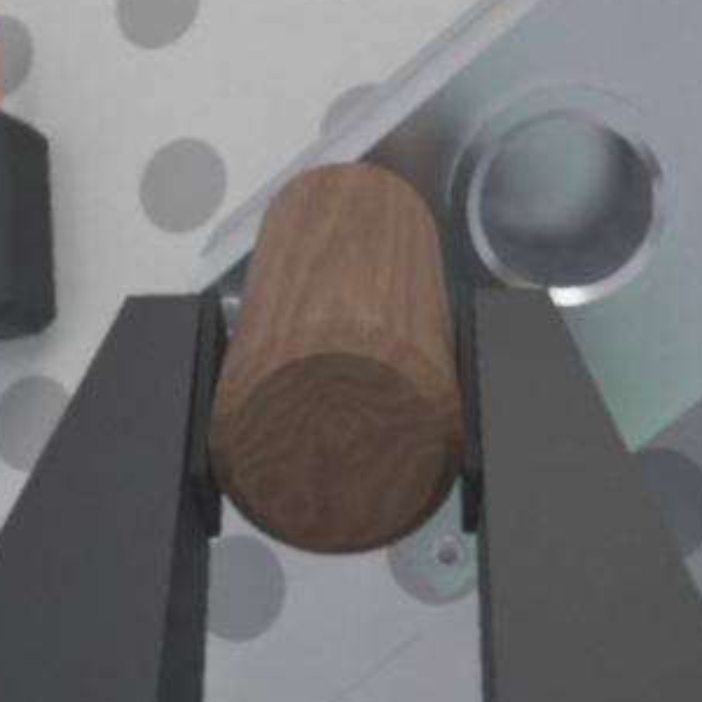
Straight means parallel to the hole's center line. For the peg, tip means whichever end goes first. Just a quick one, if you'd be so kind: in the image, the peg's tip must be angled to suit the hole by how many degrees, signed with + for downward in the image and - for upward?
+4.3°
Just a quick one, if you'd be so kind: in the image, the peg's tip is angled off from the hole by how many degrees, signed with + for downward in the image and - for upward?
-4.3°
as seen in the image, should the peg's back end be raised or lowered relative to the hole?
it should be raised.
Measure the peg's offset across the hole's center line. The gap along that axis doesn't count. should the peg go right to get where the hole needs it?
yes
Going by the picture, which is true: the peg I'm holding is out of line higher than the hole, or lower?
lower
